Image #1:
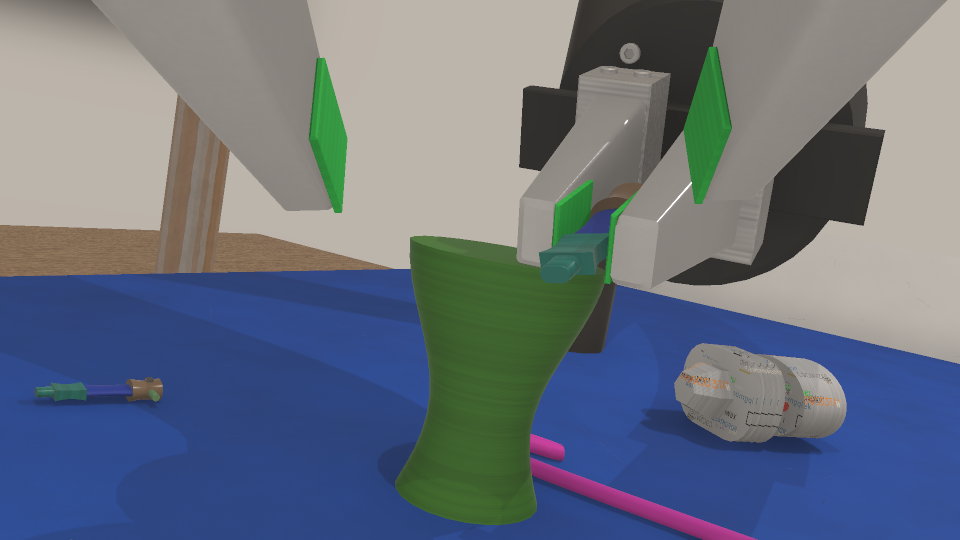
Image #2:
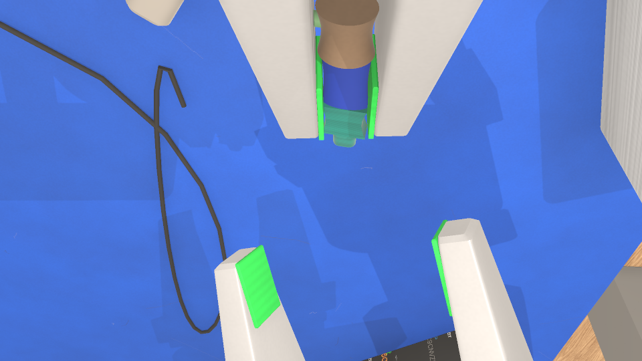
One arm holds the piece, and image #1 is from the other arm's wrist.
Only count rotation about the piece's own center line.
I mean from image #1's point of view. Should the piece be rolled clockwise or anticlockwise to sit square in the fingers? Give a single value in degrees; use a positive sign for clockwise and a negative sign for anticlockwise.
+12
